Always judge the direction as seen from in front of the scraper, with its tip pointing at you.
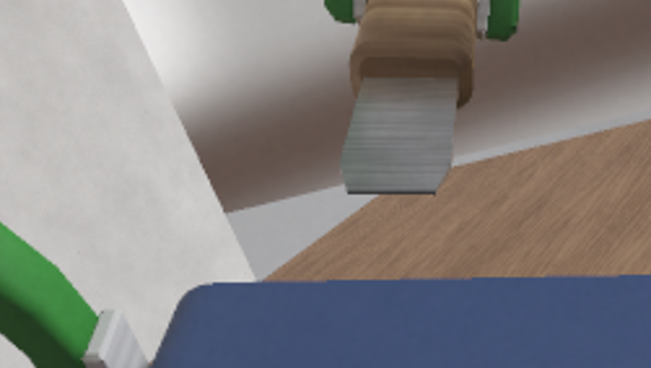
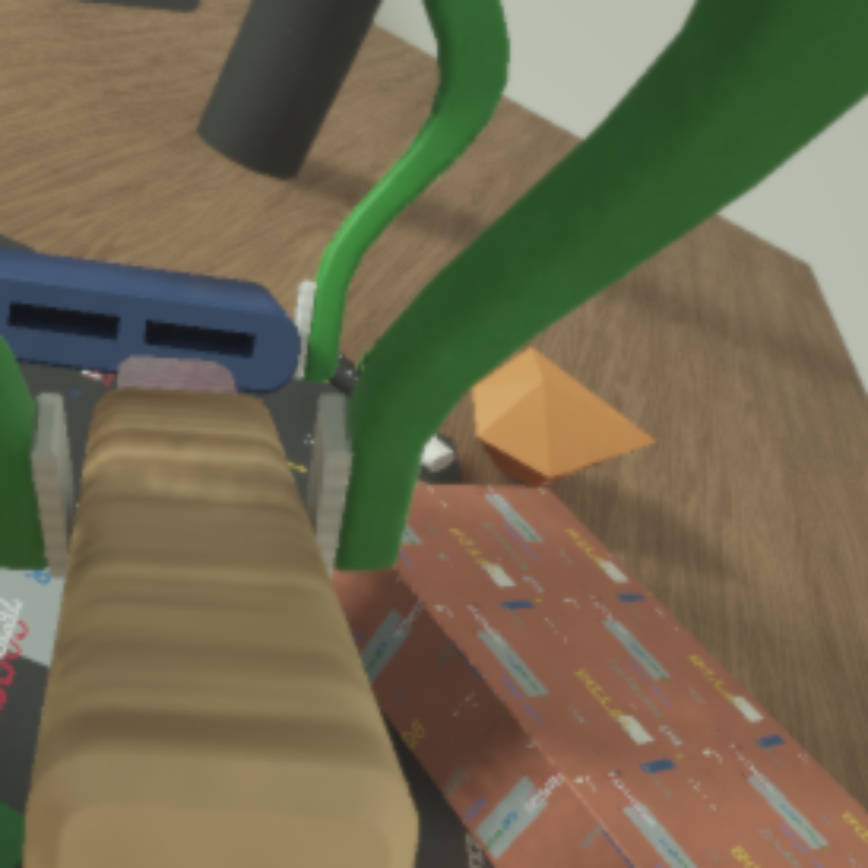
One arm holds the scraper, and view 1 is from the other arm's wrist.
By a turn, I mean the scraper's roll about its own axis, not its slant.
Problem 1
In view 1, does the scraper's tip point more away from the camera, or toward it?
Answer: toward
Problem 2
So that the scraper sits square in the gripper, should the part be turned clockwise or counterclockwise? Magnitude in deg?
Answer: clockwise, 4.6°
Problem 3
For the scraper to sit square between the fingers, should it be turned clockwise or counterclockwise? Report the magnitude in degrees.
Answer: clockwise, 4.6°
